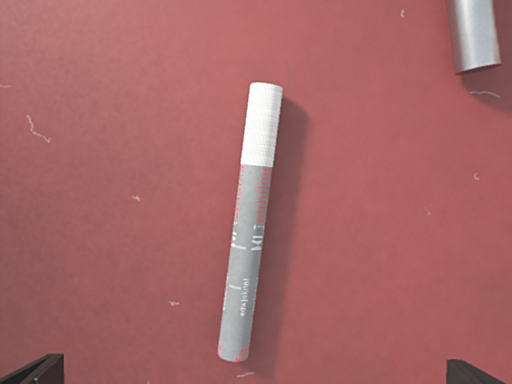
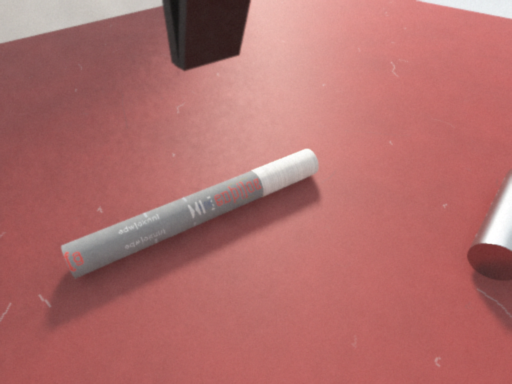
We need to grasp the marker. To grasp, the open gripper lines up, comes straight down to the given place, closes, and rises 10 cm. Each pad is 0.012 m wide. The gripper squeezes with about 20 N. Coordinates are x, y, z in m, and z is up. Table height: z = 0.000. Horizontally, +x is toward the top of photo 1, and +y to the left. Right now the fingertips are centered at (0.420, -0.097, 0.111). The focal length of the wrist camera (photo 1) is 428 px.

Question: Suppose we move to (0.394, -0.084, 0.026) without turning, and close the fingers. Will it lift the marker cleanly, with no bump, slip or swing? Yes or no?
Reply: No
